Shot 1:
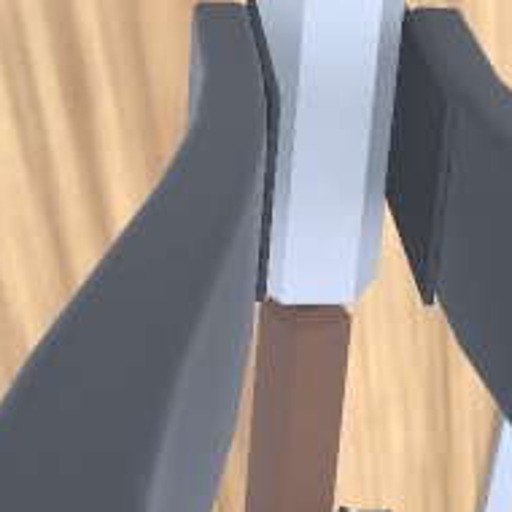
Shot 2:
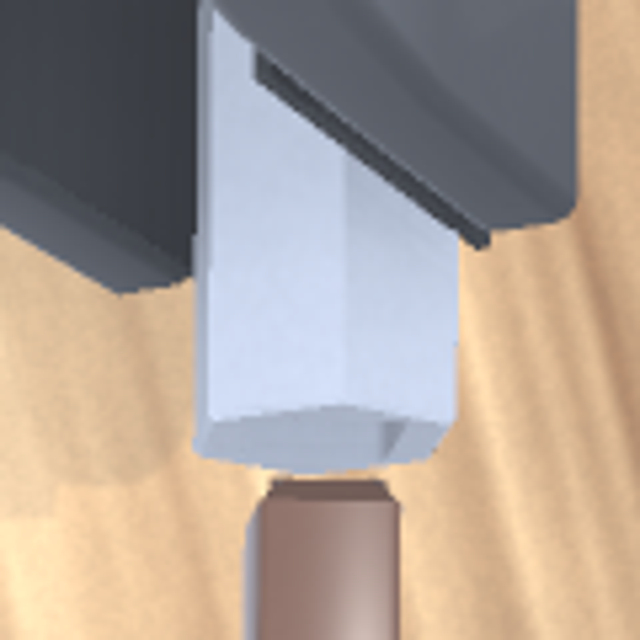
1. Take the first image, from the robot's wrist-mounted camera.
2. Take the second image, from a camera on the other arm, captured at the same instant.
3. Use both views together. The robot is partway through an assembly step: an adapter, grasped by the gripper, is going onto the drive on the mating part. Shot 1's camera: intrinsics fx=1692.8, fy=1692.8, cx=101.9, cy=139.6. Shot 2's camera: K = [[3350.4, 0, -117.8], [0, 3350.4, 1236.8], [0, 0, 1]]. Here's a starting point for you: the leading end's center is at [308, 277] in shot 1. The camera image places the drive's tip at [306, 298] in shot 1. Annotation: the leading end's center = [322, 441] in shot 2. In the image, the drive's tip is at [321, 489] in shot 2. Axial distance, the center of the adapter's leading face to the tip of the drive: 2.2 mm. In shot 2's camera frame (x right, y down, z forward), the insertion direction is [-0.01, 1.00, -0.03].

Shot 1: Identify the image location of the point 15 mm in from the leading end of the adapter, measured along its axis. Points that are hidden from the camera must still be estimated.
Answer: [321, 125]
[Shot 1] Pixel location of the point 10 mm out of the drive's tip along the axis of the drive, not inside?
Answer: [315, 199]
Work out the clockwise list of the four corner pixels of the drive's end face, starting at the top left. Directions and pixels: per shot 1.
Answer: [266, 293], [311, 280], [346, 304], [301, 317]
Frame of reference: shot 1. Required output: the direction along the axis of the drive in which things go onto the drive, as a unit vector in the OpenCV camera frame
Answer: [-0.03, 0.92, 0.40]
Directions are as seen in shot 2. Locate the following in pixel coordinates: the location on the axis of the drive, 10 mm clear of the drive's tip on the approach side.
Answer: [323, 270]
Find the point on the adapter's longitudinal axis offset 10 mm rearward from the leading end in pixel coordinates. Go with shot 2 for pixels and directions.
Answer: [324, 222]
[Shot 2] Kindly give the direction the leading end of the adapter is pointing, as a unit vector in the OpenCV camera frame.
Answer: [-0.01, 1.00, -0.03]
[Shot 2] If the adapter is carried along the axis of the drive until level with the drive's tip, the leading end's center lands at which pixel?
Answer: [321, 489]
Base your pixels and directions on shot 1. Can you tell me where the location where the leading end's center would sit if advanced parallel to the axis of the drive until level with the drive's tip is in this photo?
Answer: [306, 298]
